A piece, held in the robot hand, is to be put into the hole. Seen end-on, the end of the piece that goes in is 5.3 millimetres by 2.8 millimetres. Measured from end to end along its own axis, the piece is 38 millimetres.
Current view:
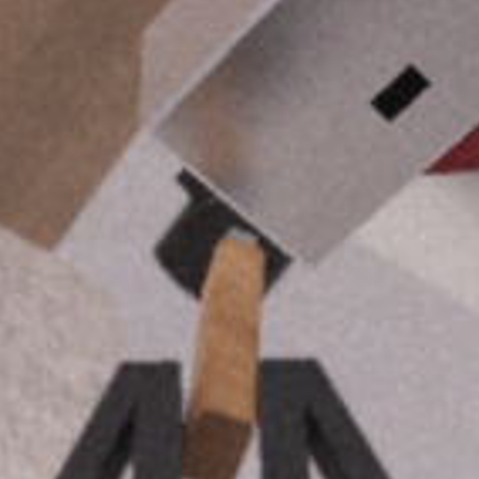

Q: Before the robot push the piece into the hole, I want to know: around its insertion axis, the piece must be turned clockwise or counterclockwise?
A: Clockwise
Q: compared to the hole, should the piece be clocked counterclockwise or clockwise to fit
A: clockwise
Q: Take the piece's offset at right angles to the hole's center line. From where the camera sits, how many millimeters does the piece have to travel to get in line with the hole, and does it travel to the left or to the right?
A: 19.9 mm, to the right
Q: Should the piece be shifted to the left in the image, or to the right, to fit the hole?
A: It should be shifted to the right.
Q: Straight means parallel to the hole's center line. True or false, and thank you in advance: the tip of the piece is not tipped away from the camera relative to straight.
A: False
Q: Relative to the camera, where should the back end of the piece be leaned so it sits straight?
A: Away from the camera
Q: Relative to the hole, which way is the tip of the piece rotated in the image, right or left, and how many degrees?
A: Right, 4 degrees
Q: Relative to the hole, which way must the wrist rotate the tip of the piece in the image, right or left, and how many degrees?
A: Left, 4 degrees
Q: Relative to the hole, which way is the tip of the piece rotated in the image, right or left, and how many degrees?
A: Right, 4 degrees
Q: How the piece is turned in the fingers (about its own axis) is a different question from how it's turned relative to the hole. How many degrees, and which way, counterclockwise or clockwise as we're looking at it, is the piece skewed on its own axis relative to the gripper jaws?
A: 18 degrees clockwise
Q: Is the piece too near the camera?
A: No
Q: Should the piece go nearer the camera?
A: Yes
